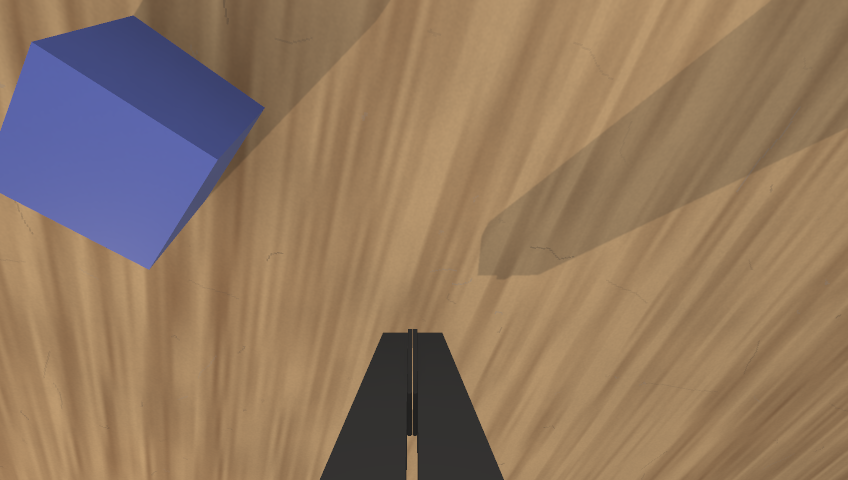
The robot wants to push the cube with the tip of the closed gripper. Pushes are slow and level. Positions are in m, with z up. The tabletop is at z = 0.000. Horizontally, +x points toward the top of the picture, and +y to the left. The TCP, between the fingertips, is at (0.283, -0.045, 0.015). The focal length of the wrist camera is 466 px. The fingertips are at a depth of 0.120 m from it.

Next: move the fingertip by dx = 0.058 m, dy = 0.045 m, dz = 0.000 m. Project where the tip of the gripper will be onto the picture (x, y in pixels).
(171, 134)

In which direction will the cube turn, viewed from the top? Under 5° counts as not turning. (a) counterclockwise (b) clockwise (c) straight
a
